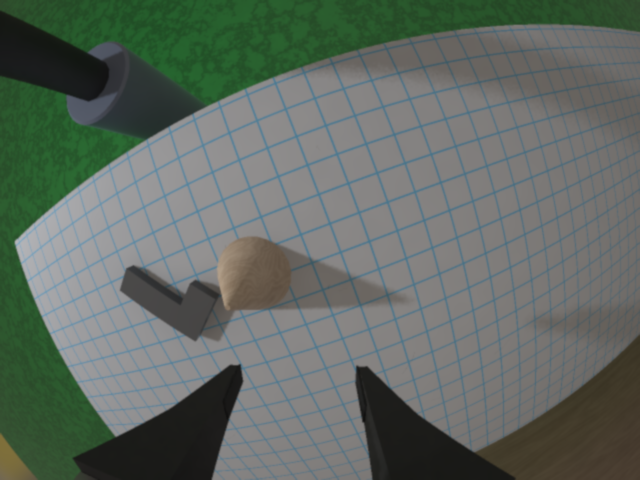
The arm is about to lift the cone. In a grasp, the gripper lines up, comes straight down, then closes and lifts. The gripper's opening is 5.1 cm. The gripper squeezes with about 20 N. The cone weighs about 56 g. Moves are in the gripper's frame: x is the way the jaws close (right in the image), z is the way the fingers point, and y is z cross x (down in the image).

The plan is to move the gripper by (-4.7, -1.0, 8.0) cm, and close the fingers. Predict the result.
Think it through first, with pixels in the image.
Open fingertips: (204, 292) and (273, 294)
Their height above the table: 5.2 cm
Way in: clear.
The fingers overlap it by 2.5 cm from their tips.
Width at the pads: 2.3 cm
Once gripped, the pads press on it about 20° from head-on.
Weight: about 56 g
Center of mass: (247, 281), 0.1 cm horizontally from the middle of where it's gripped
The pads can hold that.
Answer: It's held firmly, and lifts cleanly.

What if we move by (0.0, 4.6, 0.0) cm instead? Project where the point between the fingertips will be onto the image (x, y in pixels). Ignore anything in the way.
(302, 441)

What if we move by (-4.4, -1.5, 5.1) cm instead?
(230, 301)

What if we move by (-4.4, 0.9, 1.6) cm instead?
(217, 367)

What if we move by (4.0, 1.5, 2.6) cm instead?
(374, 368)

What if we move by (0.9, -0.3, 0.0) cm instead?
(319, 370)

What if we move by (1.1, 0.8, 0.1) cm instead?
(322, 388)

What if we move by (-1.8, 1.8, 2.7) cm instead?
(270, 372)

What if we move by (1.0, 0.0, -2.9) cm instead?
(319, 419)
